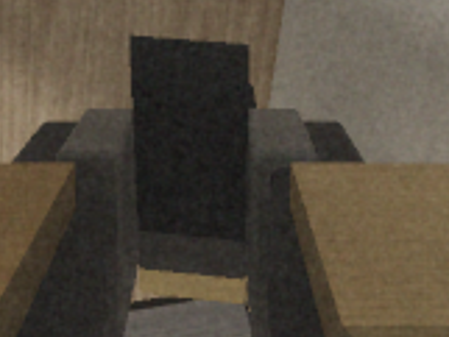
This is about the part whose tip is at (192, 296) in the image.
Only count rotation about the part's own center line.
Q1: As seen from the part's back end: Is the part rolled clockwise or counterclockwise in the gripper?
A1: clockwise
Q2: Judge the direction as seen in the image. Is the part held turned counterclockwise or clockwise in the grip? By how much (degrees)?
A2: 9 degrees clockwise
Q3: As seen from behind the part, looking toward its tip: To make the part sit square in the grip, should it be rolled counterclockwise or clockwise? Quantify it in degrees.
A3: 9 degrees counterclockwise
